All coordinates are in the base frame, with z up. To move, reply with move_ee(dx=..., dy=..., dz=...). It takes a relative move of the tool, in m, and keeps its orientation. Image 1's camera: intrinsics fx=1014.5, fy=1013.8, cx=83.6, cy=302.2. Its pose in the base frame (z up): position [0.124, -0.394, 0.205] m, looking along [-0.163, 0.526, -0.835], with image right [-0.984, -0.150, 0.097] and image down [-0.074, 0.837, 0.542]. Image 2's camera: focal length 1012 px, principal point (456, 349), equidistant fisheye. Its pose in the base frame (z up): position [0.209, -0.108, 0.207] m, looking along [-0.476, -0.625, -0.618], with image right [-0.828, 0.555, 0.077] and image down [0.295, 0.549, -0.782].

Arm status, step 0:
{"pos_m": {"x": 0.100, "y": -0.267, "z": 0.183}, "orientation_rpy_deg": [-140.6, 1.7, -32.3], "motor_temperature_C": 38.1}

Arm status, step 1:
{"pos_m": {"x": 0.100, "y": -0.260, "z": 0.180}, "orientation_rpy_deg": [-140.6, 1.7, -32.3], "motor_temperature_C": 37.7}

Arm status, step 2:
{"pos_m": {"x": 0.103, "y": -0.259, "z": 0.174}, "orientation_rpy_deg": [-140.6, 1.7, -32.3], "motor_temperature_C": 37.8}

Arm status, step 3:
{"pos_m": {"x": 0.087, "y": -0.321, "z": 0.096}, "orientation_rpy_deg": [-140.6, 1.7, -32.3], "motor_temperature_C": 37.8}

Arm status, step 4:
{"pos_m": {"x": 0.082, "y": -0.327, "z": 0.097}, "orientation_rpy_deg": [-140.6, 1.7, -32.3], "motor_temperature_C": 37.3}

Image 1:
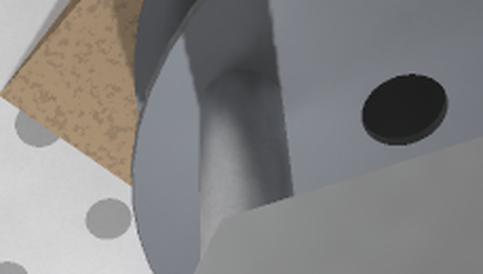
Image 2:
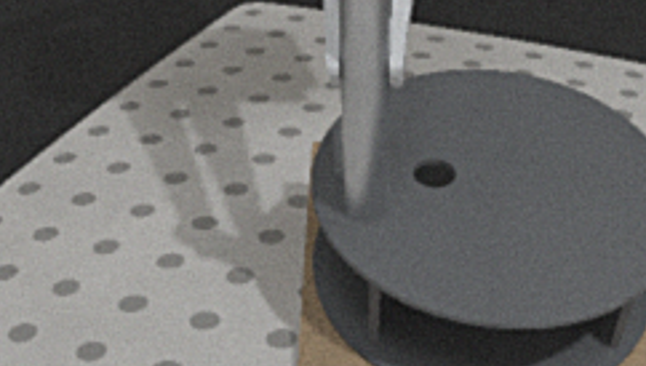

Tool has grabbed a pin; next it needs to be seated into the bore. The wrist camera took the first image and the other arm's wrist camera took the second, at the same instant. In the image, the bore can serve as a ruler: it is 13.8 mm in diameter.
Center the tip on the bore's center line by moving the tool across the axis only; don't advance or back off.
move_ee(dx=-0.026, dy=-0.003, dz=0.004)
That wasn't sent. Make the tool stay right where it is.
move_ee(dx=0.000, dy=0.000, dz=0.000)
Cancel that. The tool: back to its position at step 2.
move_ee(dx=0.021, dy=0.068, dz=0.077)
